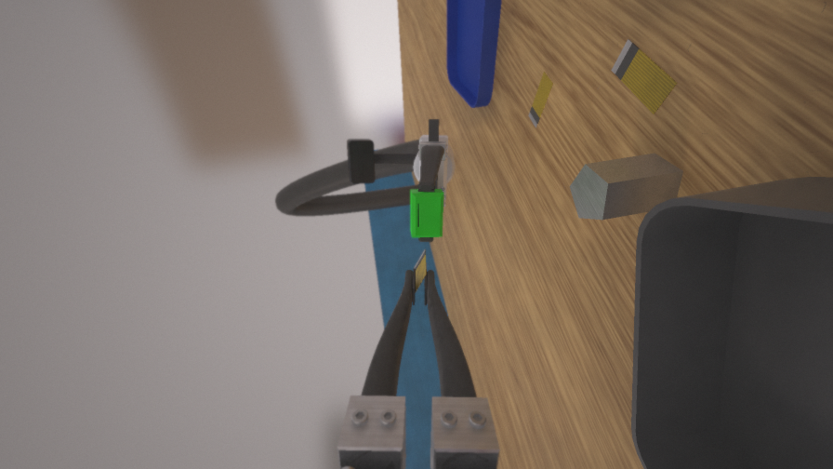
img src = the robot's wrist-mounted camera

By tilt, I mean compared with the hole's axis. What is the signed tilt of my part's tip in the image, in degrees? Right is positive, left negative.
5°

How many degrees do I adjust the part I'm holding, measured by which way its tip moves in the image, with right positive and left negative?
-5°

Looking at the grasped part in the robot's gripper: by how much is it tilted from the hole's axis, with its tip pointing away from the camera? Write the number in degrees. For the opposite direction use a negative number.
1

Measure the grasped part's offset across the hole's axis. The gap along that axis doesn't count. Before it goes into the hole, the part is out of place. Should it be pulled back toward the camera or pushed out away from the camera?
Pulled back

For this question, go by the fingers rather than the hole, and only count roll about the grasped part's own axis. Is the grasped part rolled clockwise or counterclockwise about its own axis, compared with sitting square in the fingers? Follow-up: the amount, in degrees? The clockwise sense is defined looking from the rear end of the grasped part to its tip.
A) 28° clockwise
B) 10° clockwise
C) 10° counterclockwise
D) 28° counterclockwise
A

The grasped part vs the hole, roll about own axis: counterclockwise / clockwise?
clockwise

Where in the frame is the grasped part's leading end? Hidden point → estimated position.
[419, 258]

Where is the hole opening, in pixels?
[418, 215]

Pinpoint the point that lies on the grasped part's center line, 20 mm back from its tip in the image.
[419, 270]

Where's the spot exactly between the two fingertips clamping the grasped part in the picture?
[419, 276]

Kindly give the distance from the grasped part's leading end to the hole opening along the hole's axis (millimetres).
0

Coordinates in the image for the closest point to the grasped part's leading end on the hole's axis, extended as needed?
[418, 215]
